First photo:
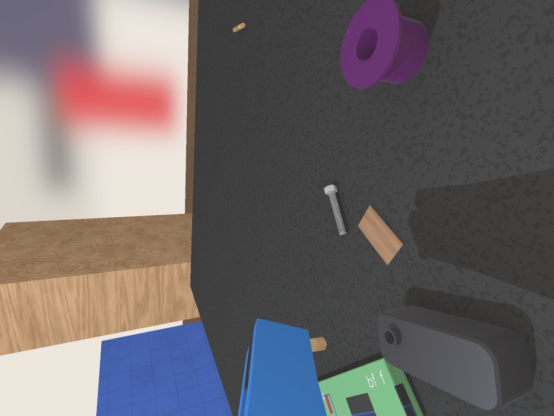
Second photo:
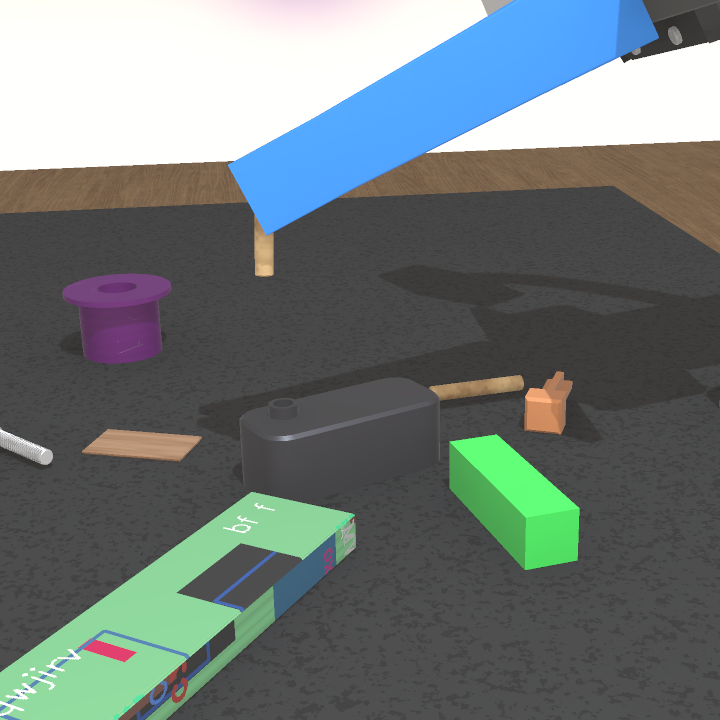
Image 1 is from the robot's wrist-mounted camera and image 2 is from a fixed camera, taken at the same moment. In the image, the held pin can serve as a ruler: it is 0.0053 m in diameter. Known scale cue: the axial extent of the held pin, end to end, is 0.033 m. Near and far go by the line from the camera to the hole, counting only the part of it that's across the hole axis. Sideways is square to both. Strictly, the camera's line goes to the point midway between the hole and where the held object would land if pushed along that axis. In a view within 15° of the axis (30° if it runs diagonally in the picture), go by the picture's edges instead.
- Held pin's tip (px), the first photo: x=323, y=343
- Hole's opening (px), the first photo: x=389, y=337
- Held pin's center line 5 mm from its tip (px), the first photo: x=314, y=344
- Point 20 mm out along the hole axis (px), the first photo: x=356, y=347
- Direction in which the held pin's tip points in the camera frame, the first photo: [0.85, 0.09, 0.52]
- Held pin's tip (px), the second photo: x=264, y=275
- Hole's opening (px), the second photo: x=283, y=403
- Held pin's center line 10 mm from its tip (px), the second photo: x=264, y=239
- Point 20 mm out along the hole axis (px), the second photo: x=279, y=337
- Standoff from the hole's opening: 37.1 mm
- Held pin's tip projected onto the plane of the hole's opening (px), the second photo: x=270, y=398
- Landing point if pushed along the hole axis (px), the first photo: x=386, y=325
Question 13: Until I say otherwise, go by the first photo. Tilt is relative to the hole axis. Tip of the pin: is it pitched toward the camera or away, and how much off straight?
Away, 8.9°
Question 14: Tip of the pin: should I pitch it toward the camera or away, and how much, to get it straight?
Toward, 8.9°
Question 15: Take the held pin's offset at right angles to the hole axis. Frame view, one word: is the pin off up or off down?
up
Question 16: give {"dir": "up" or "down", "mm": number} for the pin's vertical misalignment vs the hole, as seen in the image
{"dir": "up", "mm": 5.4}
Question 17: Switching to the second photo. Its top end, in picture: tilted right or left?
right
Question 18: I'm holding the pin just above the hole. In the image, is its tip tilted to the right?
No
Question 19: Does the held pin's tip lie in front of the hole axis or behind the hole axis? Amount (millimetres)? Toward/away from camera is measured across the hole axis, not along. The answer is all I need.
Behind, 4.3 mm
